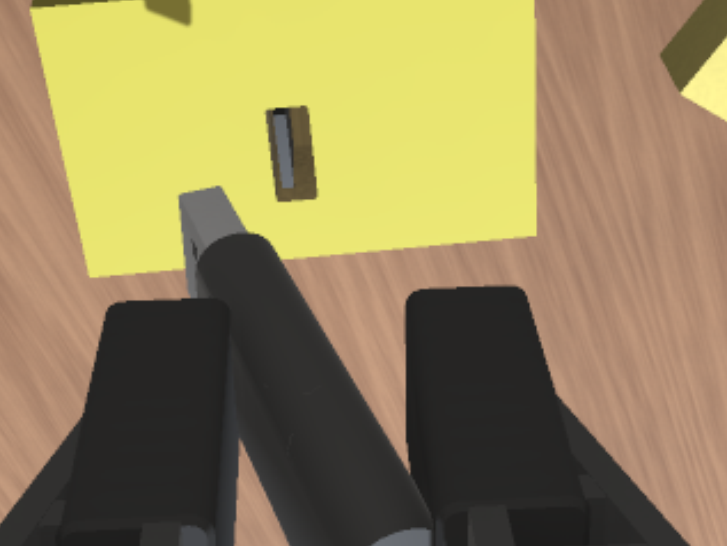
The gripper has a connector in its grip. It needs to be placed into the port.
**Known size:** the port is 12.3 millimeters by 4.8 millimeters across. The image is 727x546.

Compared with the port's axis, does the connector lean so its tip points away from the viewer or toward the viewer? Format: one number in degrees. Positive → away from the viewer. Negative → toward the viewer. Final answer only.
3

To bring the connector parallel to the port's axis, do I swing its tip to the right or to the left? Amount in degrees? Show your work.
Tip at (203, 238)
30 mm back along its center line: (298, 418)
If it were straight, that would be at (188, 444)
The difference has a component of 109.2 px to the right
At about 11.96 px/mm, that's 109.2 / 11.96 = 9.1 mm
Its rear end leans asin(9.1 / 30) = 18° that way, so its tip points to the left
So: 18° right

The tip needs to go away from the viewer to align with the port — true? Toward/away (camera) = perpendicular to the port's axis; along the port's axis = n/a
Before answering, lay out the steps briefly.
Tip at (203, 238), port at (292, 155)
Gap along the axis ≈ 14.5 mm
Pushed straight in, it lands at (209, 163)
Its miss has a component of 10.7 px away from the viewer
Scale that way ≈ 7.65 px/mm
Offset = 10.7 / 7.65 = 1.4 mm
So: No

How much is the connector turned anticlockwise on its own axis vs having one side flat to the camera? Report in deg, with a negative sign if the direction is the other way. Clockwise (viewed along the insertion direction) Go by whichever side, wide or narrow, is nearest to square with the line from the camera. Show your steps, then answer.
Across its tip, its midline runs from (182, 243) to (225, 234)
Square to the camera, that would run from (183, 249) to (223, 228)
So it's rolled about 19° clockwise
So: -19
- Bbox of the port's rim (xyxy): [264, 105, 318, 202]
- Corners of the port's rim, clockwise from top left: (264, 109), (308, 105), (318, 198), (276, 202)
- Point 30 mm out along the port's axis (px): (296, 323)
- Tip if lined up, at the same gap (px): (293, 229)
